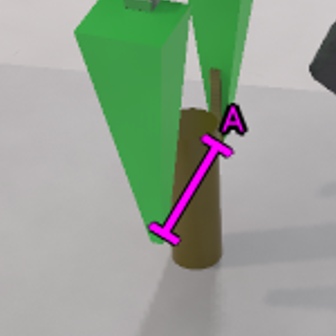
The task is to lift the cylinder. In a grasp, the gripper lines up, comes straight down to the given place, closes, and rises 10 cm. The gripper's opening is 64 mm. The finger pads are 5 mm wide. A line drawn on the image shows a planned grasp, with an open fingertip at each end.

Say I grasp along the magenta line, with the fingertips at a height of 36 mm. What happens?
It's held firmly, and lifts cleanly.
